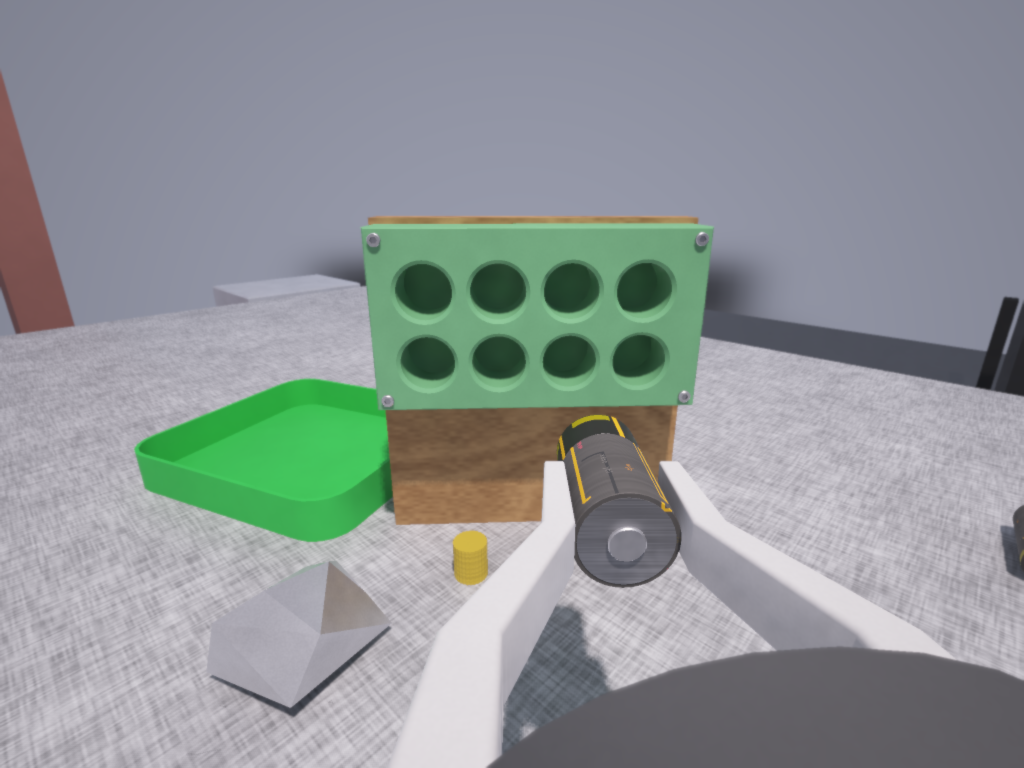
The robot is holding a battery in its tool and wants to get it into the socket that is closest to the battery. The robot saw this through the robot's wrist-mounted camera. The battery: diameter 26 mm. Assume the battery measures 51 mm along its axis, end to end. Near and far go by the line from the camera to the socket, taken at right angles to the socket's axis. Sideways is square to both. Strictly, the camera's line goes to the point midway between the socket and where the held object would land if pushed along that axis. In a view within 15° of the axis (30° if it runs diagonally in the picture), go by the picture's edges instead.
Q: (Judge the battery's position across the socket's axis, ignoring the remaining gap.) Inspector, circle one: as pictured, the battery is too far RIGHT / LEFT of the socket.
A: Left
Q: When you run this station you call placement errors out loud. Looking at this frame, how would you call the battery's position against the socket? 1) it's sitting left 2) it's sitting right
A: 1
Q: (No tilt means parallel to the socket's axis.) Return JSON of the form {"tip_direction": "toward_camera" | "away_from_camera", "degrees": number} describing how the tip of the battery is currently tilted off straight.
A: {"tip_direction": "away_from_camera", "degrees": 3}
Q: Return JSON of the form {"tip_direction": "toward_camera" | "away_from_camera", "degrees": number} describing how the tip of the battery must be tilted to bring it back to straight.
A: {"tip_direction": "toward_camera", "degrees": 3}
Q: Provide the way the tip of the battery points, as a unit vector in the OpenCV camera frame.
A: [0.00, -0.28, 0.96]
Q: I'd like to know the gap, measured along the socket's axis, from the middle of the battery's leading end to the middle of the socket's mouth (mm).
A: 89.8
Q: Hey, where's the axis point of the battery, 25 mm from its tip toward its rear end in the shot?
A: (608, 489)
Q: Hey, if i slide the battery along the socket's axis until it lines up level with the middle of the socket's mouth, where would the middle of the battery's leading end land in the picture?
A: (562, 365)
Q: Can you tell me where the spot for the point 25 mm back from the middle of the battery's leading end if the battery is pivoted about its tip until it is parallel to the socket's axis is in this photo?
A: (612, 492)
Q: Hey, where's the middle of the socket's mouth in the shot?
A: (569, 362)
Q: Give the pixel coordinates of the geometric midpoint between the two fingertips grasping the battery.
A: (610, 484)
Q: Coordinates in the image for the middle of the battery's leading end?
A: (596, 451)
